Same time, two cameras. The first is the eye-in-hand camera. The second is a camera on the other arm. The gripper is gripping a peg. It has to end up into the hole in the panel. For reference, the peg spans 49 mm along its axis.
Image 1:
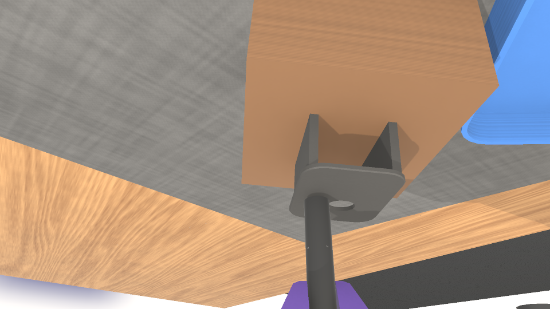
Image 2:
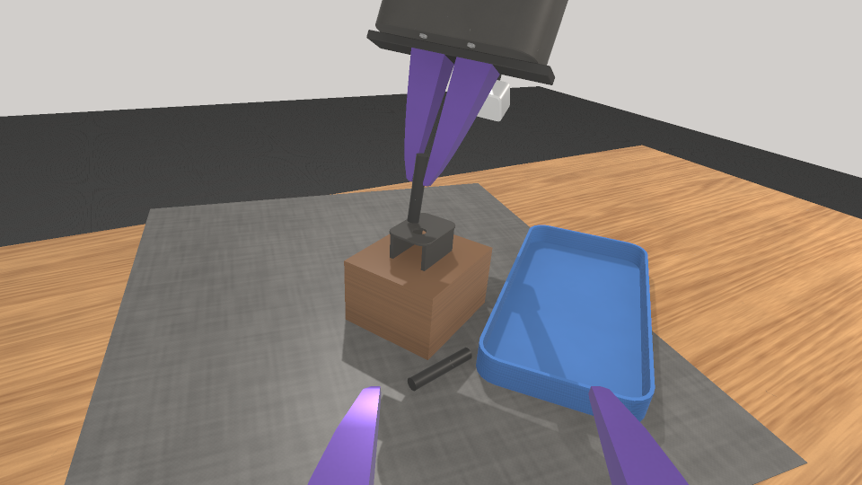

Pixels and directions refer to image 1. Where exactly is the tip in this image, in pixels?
[316, 201]

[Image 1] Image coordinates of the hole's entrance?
[340, 206]

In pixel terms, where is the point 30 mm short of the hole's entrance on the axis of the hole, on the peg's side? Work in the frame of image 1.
[342, 288]

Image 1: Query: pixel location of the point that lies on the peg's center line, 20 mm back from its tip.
[319, 256]

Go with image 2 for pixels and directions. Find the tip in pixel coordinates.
[413, 220]

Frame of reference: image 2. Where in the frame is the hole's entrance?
[419, 231]

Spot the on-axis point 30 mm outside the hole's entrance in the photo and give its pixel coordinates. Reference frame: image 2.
[421, 191]

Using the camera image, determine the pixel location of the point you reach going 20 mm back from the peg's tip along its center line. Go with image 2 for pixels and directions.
[416, 195]

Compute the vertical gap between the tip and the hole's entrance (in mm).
2.2 mm

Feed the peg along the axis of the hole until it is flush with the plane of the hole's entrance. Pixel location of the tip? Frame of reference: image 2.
[413, 223]

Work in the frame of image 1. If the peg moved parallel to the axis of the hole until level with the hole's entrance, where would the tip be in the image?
[316, 196]

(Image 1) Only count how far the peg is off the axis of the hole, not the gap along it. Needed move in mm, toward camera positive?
-9.1 mm

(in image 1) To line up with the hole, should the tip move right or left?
Right

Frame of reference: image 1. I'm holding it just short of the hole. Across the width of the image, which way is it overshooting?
To the left.

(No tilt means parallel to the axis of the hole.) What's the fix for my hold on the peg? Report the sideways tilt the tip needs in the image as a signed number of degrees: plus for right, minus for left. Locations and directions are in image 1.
4°

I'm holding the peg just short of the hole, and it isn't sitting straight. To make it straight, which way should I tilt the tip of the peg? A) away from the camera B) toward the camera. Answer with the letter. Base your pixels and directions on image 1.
B

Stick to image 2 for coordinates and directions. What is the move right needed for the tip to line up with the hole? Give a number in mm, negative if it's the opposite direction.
4.9

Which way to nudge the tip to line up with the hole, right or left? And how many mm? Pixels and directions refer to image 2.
Right, 4.9 mm
